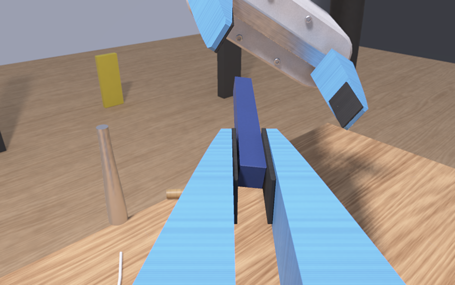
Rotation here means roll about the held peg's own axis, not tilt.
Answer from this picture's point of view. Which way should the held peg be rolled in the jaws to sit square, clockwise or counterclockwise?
Counterclockwise
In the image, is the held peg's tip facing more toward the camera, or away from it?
Away
